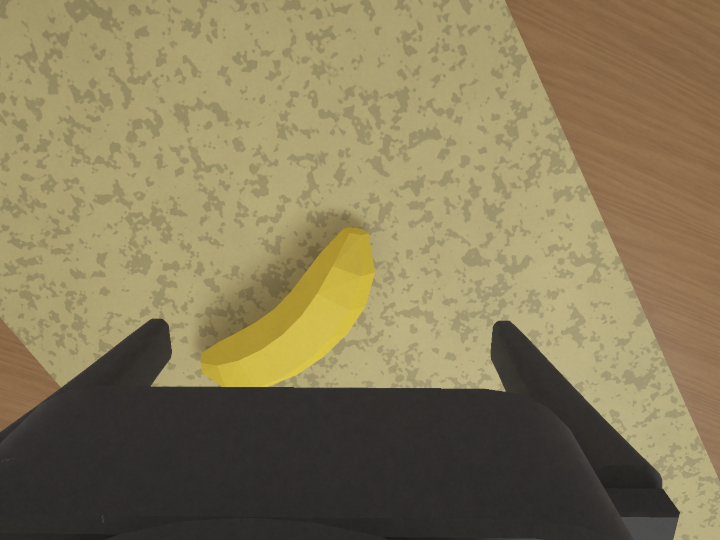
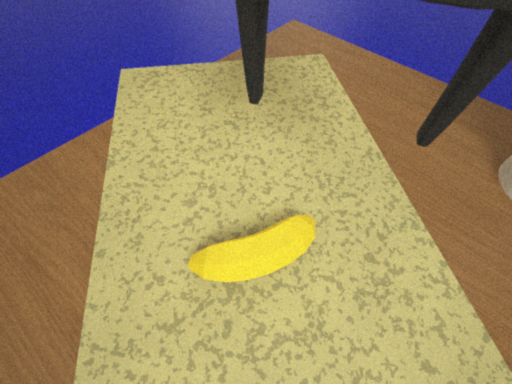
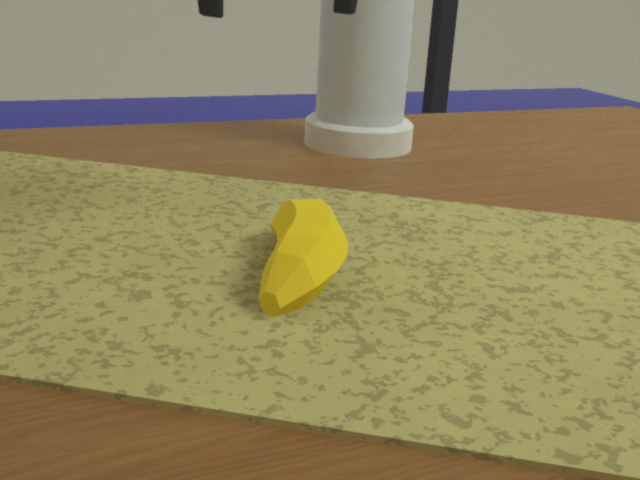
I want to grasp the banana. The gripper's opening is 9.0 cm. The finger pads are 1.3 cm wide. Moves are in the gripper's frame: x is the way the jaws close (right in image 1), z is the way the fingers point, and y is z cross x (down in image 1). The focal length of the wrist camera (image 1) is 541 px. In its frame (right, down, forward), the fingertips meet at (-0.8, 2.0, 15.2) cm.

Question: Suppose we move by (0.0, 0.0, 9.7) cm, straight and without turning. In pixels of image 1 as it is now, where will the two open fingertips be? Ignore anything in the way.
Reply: (244, 241) and (444, 242)

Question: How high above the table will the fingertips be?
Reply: 2.2 cm

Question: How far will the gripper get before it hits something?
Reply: All the way
